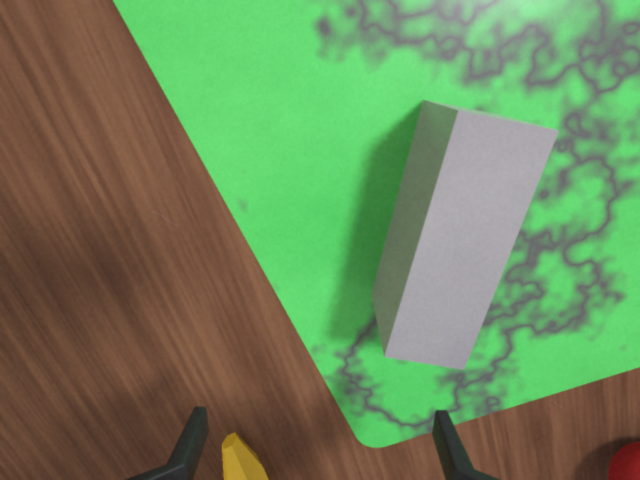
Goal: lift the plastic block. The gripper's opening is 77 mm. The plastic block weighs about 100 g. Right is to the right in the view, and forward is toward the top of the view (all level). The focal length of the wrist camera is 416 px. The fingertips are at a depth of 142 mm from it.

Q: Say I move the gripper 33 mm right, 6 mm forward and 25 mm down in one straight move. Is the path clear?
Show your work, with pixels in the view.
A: Path of the gripper's tip: [320, 421] to [406, 358]
Height above the table: 60 mm to 34 mm
Nothing is in the way.
Answer: Yes

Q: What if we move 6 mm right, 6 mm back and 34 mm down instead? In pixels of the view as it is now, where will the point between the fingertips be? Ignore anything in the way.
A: [334, 368]

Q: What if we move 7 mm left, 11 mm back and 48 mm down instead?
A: [305, 357]

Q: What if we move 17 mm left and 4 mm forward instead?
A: [270, 411]

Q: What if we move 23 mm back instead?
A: [320, 470]

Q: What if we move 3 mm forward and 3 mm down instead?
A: [320, 407]

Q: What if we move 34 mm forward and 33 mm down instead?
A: [321, 287]

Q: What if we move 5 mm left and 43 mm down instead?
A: [309, 343]

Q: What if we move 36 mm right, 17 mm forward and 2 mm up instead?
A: [431, 387]
